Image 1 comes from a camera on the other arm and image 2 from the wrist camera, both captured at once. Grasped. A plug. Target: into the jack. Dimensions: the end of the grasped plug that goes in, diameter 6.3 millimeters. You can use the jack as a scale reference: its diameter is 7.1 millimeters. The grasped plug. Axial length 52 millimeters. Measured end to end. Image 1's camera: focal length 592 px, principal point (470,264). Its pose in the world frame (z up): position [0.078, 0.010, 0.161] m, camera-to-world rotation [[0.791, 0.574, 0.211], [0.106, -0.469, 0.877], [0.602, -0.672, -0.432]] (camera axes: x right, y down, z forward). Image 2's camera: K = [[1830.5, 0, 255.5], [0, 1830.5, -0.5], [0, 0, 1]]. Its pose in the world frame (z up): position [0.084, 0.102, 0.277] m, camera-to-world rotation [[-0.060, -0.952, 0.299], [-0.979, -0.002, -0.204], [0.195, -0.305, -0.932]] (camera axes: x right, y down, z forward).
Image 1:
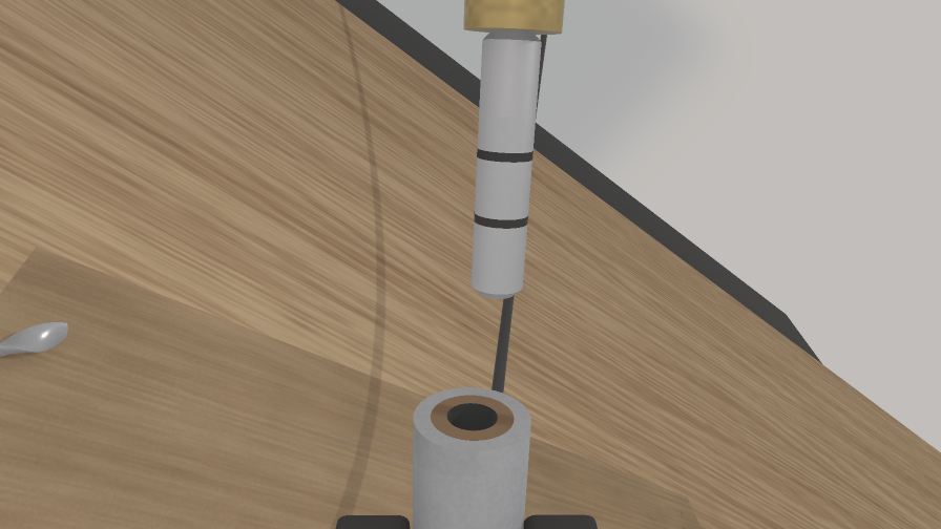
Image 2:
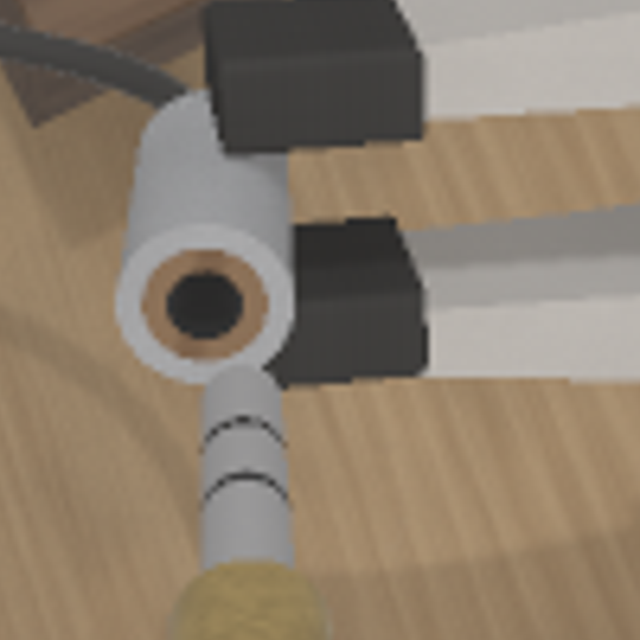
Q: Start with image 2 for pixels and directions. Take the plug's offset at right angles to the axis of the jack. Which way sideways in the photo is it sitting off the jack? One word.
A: right
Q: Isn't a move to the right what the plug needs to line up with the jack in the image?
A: No
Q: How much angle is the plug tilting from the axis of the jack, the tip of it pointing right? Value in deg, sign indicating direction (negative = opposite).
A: -1
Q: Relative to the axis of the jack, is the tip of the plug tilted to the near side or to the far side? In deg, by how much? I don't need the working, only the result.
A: Far side, 1°
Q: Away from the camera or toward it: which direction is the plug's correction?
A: Away from the camera.
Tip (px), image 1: (496,292)
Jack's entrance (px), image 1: (472,416)
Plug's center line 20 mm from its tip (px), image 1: (506,126)
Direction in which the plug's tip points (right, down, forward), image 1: [-0.04, 0.95, 0.32]
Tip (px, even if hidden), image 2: (241,394)
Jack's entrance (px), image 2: (205,305)
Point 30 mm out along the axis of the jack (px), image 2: (194,491)
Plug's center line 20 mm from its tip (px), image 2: (247,538)
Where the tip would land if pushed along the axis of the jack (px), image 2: (243,281)
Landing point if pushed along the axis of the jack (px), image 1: (489,431)
